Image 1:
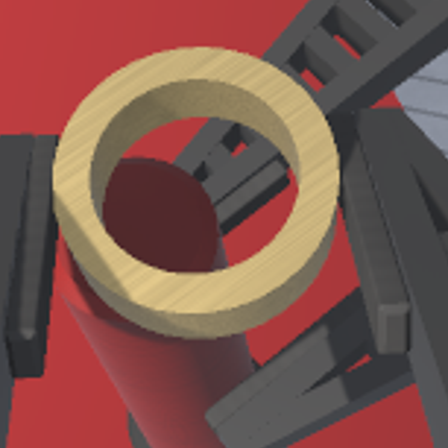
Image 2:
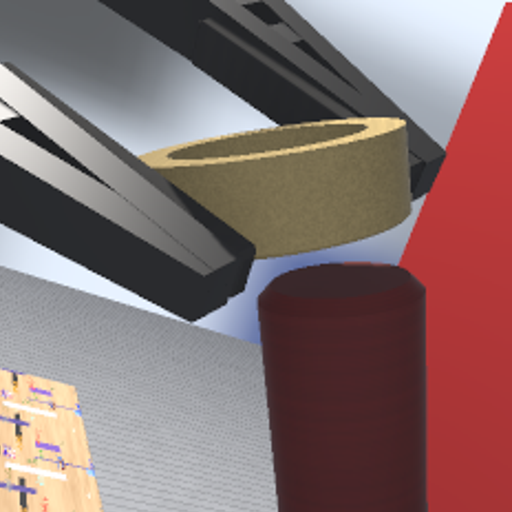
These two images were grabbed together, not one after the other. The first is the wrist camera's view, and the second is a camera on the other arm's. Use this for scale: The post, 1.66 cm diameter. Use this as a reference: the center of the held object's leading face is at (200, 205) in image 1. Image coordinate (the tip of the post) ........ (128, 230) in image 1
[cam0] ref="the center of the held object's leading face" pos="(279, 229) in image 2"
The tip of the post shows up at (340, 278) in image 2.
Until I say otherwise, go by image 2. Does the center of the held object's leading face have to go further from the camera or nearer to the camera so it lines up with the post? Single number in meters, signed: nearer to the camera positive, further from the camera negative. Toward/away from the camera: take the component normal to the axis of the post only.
-0.0053
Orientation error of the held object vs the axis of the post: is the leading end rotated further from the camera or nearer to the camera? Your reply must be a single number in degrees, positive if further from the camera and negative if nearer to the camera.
0
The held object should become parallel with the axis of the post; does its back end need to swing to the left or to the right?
right
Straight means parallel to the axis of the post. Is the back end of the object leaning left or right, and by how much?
Left, 3°
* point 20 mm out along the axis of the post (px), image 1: (86, 127)
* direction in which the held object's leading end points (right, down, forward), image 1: [0.11, 0.48, 0.87]
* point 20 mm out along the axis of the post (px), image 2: (327, 44)
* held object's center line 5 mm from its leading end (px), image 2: (271, 169)
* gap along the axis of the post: 0.0061 m
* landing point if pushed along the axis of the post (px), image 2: (285, 297)
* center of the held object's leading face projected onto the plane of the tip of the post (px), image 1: (208, 233)
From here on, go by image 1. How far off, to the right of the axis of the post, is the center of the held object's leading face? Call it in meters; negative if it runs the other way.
0.0069
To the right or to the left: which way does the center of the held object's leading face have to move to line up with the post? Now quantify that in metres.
left, 0.0069 m
